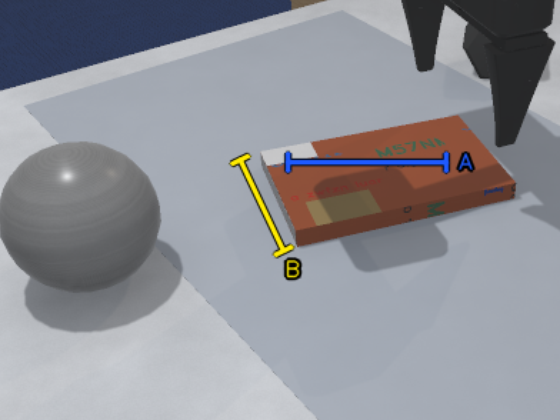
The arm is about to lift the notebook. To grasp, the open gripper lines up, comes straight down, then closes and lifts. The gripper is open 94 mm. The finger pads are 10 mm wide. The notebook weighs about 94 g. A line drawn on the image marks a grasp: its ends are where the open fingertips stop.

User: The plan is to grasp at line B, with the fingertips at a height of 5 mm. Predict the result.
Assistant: The fingers miss it, and close on air.
